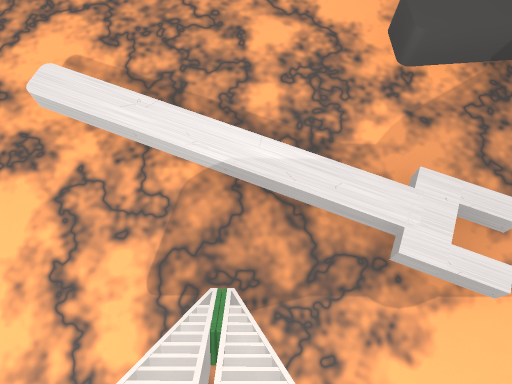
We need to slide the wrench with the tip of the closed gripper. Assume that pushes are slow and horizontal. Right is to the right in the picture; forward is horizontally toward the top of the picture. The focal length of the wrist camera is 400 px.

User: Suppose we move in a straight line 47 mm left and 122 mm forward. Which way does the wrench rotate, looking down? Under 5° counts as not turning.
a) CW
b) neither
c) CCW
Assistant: a

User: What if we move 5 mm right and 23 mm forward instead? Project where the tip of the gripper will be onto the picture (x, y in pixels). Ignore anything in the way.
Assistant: [238, 240]
